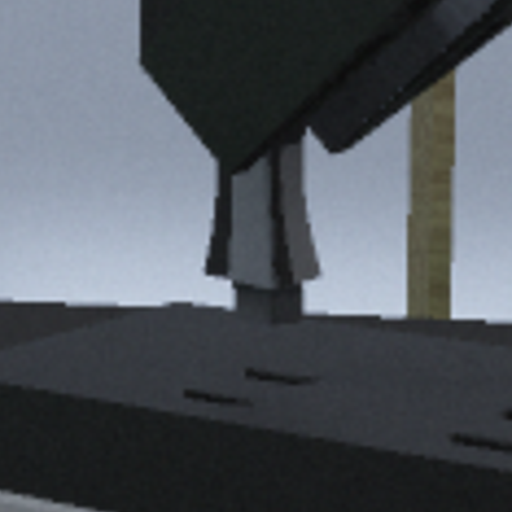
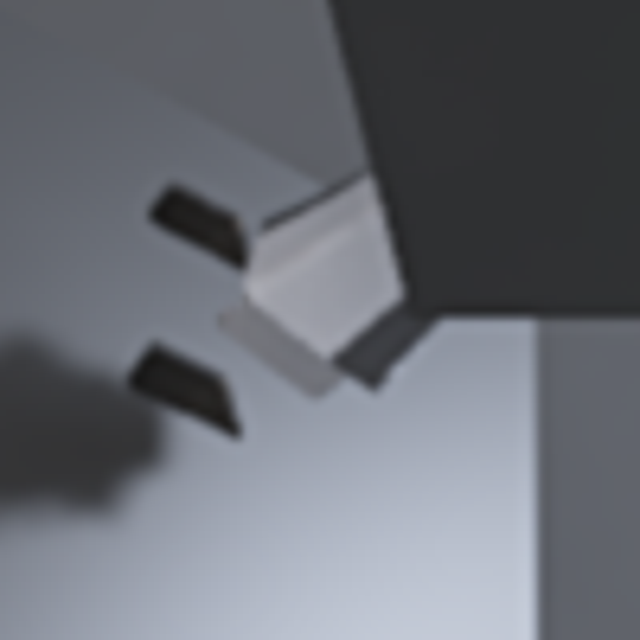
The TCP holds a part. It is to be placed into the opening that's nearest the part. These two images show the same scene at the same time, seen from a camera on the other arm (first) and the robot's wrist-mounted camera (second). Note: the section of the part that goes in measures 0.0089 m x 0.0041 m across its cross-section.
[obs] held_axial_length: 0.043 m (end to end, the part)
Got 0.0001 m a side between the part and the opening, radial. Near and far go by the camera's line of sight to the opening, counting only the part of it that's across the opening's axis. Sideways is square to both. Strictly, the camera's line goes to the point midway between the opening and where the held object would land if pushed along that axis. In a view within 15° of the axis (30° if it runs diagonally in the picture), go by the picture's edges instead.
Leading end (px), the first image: [263, 318]
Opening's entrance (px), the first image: [276, 377]
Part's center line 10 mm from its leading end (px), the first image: [261, 234]
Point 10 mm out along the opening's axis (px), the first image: [277, 291]
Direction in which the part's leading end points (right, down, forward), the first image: [0.05, 0.99, 0.12]
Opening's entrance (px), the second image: [187, 385]
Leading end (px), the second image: [270, 345]
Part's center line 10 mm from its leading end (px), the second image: [373, 265]
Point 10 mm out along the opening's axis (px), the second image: [284, 318]
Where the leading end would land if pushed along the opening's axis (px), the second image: [206, 389]
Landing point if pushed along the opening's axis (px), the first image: [262, 375]
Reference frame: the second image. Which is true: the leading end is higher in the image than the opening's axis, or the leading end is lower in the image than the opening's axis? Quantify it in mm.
1.0 mm lower
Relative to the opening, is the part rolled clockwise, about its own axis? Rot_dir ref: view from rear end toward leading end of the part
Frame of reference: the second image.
Yes
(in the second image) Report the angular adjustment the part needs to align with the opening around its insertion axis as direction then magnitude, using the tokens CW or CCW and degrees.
CCW 14
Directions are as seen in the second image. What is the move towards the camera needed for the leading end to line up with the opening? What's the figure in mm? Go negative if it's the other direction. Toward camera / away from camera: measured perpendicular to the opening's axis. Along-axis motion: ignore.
1.3
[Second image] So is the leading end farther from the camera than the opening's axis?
Yes
